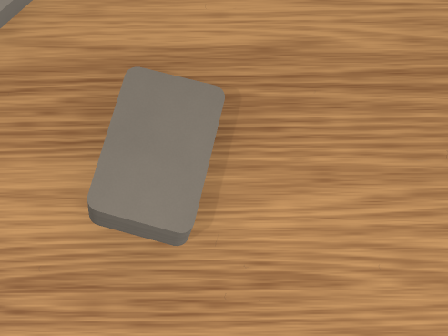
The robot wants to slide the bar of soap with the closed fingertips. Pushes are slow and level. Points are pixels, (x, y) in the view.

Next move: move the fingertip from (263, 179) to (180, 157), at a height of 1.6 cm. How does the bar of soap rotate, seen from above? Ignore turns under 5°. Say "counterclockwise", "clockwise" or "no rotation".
no rotation
